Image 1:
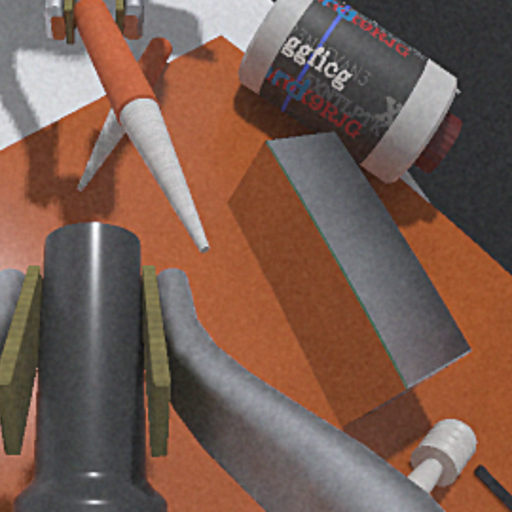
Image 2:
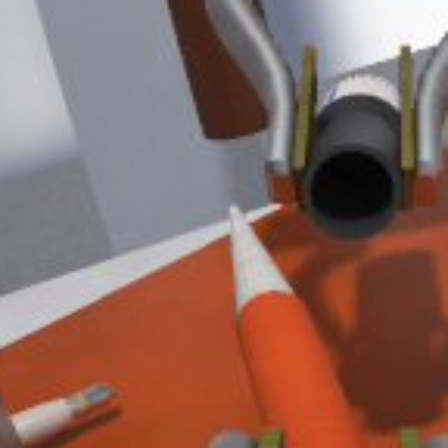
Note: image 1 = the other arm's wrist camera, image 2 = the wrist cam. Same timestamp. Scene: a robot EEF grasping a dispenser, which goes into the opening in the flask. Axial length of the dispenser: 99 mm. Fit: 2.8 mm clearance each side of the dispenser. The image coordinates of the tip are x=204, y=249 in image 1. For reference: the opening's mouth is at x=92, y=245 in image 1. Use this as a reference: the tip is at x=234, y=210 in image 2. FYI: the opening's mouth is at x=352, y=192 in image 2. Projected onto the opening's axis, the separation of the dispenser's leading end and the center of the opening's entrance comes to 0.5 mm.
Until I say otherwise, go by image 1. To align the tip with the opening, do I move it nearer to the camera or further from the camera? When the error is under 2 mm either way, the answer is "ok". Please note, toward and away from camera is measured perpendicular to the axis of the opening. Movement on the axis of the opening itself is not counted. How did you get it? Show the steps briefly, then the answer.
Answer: Image 1: tip at x=204, y=249, opening at x=92, y=245
Image 2: tip at x=234, y=210, opening at x=352, y=192
Let g be the gap along the axis, d the offset away from image 1's camera, and s the offset to the right in image 1
s ≈ 23.0 mm
In image 1 it looks -0.8 mm out along the axis: 0.89 g - 0.45 d + 0.05 s = -0.8
In image 2 it looks 7.4 mm out along the axis: 0.22 g + 0.97 d + 0.1 s = 7.4
Solving: g = 0.4 mm, d = 5.2 mm
Final answer: Nearer
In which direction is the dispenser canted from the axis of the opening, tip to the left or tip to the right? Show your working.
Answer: Tip at x=204, y=249
50 mm back along its center line: x=133, y=102
If it were straight, that would be at x=186, y=73
The difference has a component of 53.8 px to the left
At about 3.83 px/mm, that's 53.8 / 3.83 = 14.0 mm
Its rear end leans asin(14.0 / 50) = 16° that way, so its tip points to the right
Final answer: Right
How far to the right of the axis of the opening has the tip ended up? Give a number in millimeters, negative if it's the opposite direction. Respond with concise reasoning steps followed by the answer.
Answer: Tip at x=204, y=249, opening at x=92, y=245
Gap along the axis ≈ 0.5 mm
Pushed straight in, it lands at x=205, y=252
Its miss has a component of 112.5 px to the right
Scale that way ≈ 4.9 px/mm
Offset = 112.5 / 4.9 = 23.0 mm
Final answer: 23.0
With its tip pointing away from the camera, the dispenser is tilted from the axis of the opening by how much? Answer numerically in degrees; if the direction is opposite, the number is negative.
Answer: -9
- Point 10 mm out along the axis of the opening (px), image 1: x=93, y=203
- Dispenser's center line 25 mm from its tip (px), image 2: x=252, y=265
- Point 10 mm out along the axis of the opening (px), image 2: x=350, y=203
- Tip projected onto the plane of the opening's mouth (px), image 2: x=234, y=210
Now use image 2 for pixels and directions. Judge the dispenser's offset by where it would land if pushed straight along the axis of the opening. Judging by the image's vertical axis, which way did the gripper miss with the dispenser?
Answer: Down
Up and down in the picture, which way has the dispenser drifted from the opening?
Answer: Down
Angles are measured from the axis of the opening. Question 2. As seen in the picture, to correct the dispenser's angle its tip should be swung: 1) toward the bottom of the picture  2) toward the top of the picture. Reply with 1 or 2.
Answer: 1
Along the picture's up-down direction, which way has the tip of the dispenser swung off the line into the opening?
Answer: Upward
